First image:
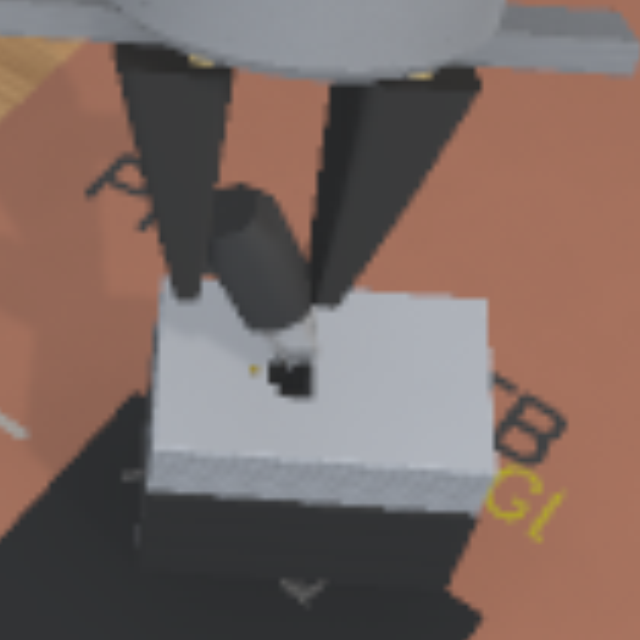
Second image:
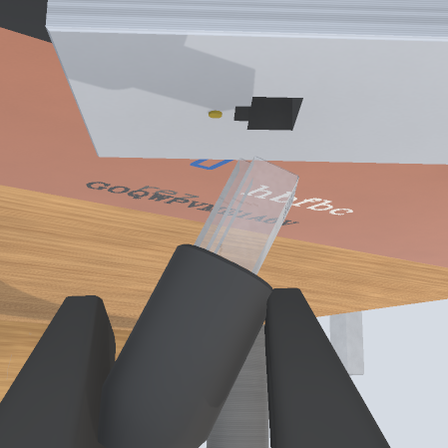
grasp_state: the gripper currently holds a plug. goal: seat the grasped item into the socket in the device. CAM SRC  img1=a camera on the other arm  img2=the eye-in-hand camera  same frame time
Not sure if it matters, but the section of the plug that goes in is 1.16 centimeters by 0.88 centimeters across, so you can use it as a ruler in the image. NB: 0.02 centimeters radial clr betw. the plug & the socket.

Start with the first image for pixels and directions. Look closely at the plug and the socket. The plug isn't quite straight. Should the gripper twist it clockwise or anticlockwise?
clockwise
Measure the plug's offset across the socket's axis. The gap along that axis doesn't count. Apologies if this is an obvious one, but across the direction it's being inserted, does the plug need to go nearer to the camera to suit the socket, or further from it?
nearer
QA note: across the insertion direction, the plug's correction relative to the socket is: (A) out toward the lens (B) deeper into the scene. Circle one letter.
A
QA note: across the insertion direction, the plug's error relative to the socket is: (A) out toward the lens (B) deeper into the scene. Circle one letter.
B
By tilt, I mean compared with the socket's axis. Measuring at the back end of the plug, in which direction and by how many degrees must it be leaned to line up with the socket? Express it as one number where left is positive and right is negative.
-26°
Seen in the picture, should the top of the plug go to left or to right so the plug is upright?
right
